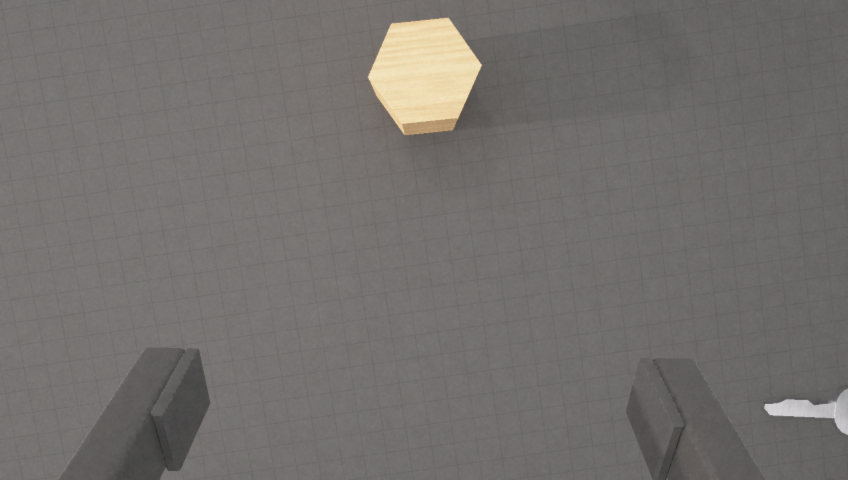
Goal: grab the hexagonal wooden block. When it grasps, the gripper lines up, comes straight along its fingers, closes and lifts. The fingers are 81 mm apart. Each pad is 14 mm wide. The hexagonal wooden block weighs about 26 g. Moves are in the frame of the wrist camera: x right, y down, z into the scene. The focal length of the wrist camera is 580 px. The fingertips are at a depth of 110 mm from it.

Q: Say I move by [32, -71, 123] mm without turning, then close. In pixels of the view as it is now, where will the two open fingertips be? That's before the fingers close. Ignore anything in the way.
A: [400, 126] and [601, 131]

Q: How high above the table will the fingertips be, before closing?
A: 18 mm

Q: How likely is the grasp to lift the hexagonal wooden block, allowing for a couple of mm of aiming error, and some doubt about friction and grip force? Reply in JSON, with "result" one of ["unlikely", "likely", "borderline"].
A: {"result": "unlikely"}
